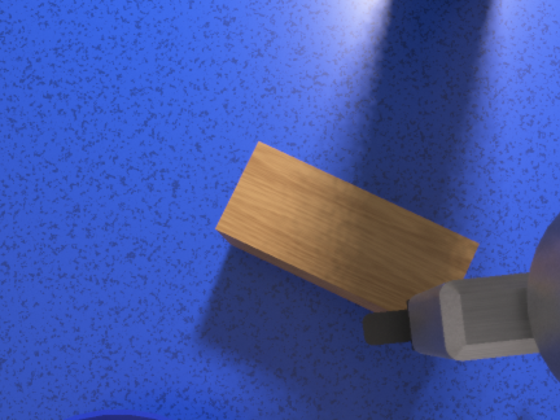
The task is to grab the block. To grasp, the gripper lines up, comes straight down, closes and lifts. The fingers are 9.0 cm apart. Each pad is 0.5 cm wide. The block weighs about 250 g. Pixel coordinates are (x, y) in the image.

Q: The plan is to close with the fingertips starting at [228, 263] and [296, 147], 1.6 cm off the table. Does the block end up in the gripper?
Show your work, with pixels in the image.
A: Way in: clear.
The fingers overlap it by 3.3 cm from their tips.
Width at the pads: 5.8 cm
Once gripped, the pads press on it head-on.
Weight: about 250 g
Center of mass: [345, 243], 6.1 cm horizontally from the middle of where it's gripped
The pads can hold that.
Answer: Yes
